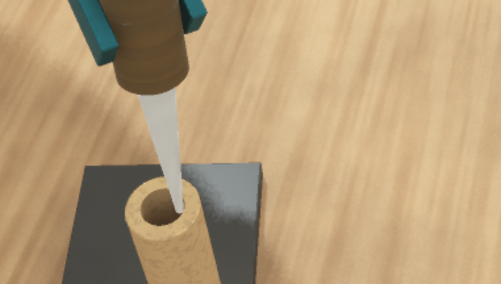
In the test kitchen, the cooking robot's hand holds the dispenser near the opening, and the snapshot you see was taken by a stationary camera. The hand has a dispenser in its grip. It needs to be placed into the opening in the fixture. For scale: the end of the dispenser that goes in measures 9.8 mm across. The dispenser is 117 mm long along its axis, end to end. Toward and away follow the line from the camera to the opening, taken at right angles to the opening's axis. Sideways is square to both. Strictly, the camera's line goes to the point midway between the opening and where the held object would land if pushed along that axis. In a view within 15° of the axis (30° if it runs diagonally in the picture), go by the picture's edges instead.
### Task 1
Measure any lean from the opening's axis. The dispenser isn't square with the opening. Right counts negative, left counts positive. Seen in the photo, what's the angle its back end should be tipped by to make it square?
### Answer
3°
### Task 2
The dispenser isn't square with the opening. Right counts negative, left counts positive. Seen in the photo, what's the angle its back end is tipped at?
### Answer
-3°
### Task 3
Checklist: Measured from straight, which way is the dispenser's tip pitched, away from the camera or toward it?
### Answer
The tip is pitched 10° toward the camera.
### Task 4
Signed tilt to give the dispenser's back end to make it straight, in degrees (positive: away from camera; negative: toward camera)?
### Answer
-10°
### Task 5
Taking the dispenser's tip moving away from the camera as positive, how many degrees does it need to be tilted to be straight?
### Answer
10°
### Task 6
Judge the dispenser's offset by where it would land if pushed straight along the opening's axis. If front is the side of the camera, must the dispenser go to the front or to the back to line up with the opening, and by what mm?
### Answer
To the back, 4.1 mm.
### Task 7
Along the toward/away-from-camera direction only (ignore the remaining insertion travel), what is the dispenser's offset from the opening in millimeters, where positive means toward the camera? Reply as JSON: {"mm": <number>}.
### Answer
{"mm": 4.1}
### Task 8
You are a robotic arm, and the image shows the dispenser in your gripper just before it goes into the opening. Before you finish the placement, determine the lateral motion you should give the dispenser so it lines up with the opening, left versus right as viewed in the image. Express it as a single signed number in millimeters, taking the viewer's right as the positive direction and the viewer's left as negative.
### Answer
-4.0 mm
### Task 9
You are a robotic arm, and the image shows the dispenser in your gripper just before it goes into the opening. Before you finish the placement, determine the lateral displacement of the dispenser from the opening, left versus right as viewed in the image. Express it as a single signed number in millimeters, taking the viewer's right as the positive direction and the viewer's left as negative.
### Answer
+4.0 mm
